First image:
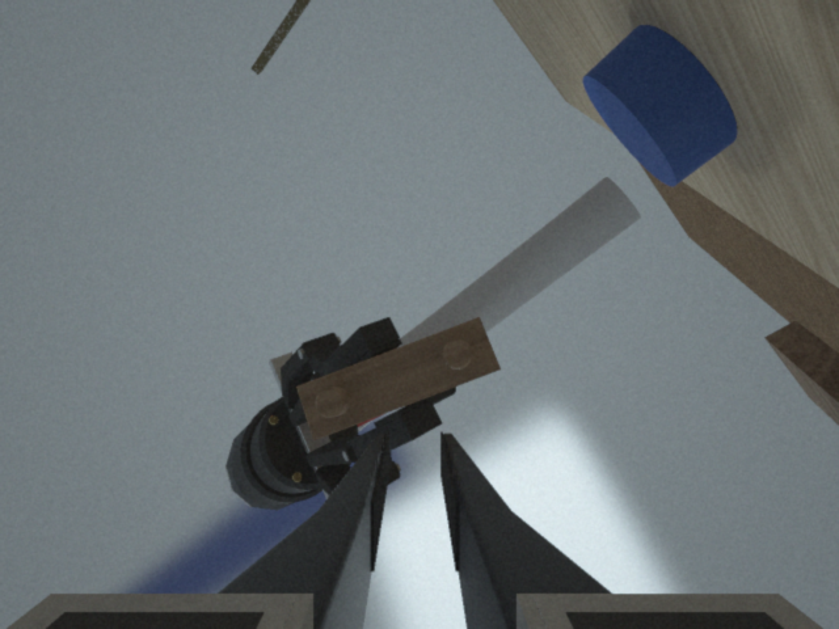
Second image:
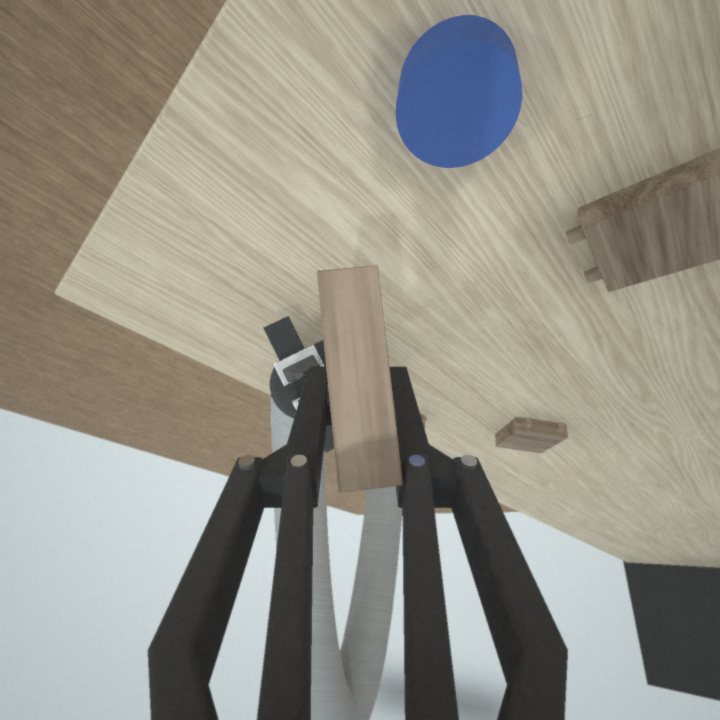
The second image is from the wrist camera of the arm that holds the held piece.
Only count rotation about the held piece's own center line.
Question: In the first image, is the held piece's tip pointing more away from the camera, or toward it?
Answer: Toward
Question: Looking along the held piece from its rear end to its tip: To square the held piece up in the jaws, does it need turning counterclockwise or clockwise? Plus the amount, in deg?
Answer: Clockwise, 6.1 deg
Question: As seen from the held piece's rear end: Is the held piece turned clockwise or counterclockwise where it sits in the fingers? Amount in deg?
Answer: Counterclockwise, 6.1 deg
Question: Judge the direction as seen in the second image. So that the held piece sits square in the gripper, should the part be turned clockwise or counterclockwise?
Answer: Clockwise
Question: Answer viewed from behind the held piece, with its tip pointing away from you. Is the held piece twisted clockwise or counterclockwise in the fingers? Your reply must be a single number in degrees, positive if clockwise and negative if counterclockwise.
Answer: -6.1
